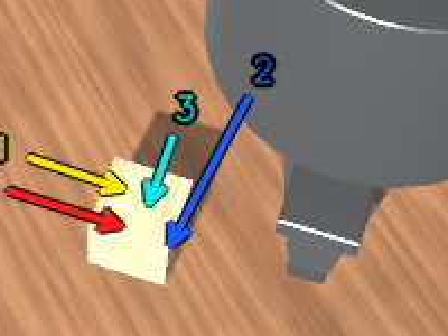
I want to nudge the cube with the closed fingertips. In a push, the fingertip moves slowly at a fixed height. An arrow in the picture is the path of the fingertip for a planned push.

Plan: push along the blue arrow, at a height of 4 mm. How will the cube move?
It slides, and turns clockwise by about 55° (seen from above).
